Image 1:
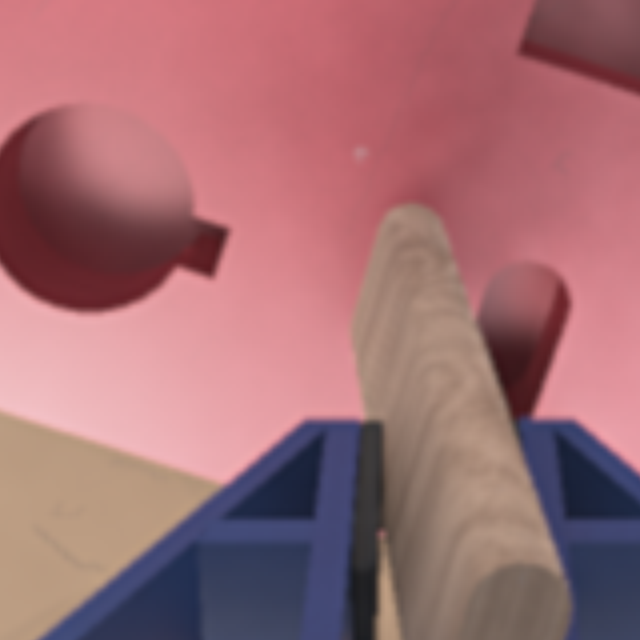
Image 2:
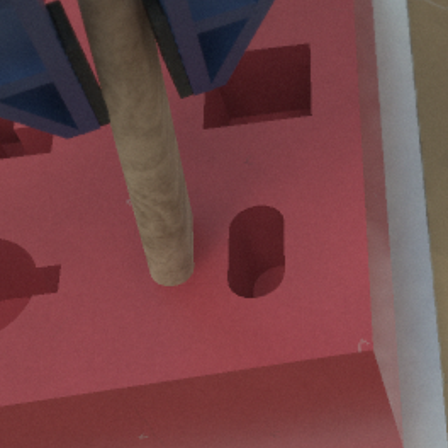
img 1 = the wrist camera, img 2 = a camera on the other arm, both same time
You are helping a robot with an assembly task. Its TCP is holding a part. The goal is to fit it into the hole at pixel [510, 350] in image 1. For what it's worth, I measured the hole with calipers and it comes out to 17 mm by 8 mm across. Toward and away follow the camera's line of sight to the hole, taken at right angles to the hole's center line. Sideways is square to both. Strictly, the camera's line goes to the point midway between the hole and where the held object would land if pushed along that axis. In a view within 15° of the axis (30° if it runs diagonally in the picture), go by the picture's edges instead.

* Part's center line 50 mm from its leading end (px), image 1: [462, 549]
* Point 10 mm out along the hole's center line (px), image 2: [239, 206]
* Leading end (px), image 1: [396, 282]
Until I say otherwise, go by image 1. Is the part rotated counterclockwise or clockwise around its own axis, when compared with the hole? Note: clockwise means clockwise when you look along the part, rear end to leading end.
Counterclockwise
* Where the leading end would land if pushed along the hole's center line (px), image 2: [173, 246]
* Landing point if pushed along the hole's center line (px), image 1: [396, 280]
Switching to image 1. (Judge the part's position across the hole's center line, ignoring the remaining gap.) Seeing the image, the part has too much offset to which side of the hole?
The left
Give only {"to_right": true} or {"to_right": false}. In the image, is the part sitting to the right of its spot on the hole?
{"to_right": false}
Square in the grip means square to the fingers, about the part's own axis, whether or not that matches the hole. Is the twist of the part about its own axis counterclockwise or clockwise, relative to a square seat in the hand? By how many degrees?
Clockwise, 17°
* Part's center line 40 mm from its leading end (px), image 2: [125, 48]
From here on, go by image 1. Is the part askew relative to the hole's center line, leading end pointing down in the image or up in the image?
Up
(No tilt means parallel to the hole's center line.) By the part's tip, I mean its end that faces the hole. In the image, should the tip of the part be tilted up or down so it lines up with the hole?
down
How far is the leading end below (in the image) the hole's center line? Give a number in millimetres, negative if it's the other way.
-6.4
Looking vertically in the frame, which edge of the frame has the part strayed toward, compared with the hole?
The top edge
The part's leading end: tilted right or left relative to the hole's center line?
Left
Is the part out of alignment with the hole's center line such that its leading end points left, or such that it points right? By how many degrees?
Left, 7°
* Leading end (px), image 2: [171, 243]
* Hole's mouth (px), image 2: [256, 250]
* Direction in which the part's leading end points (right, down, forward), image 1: [-0.11, -0.22, 0.97]
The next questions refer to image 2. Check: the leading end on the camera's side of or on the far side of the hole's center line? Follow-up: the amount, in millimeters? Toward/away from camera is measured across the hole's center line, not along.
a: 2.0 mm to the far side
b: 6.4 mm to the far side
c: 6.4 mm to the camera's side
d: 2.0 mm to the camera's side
b
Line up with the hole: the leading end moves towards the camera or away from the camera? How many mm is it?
Towards, 6.4 mm
